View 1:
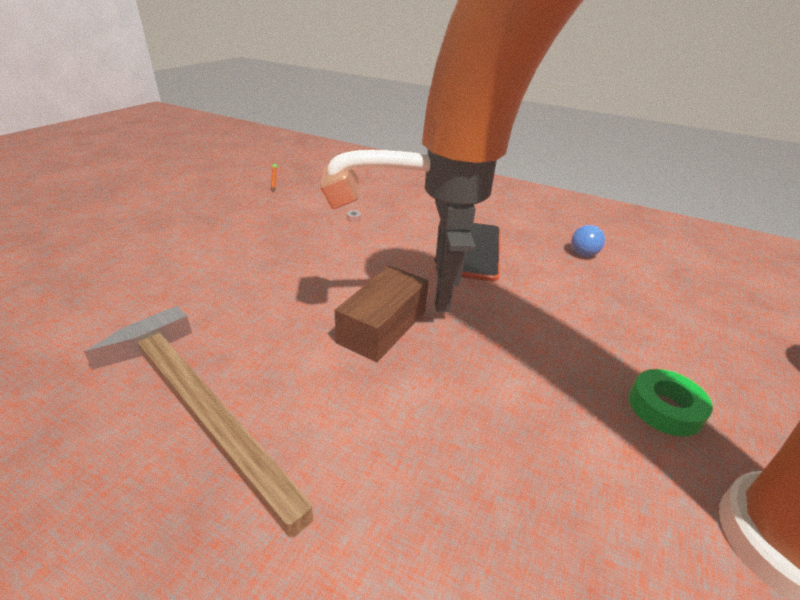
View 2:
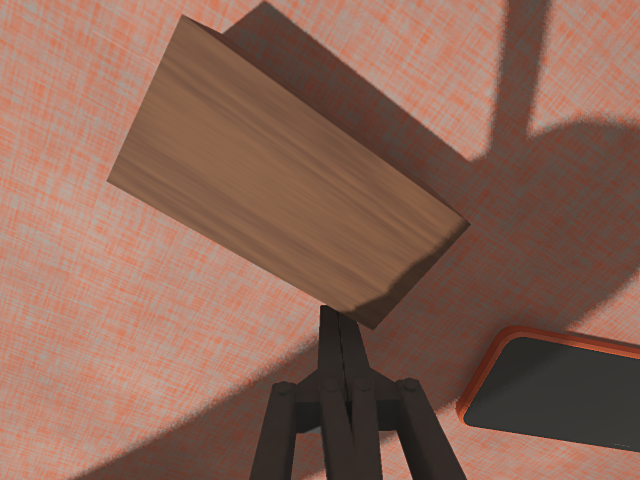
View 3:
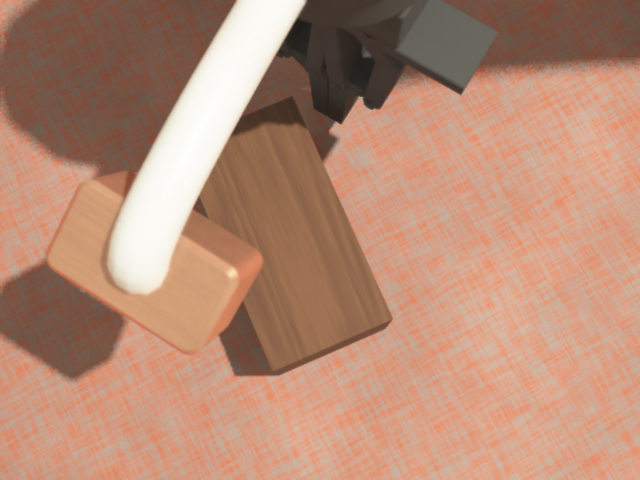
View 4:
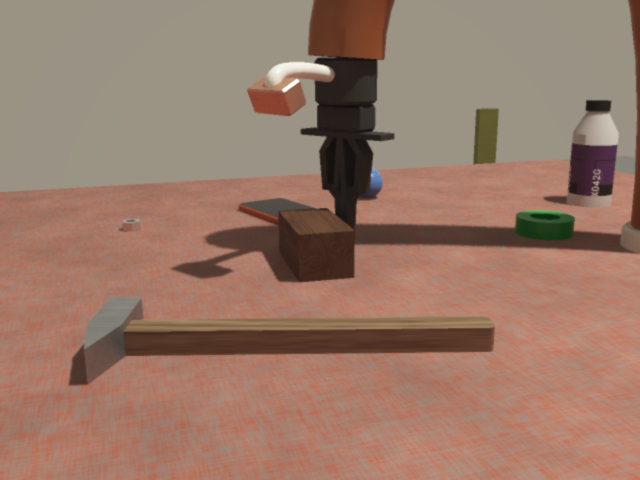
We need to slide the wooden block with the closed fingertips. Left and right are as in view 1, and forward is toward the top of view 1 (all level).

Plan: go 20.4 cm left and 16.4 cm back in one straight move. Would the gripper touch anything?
Yes.
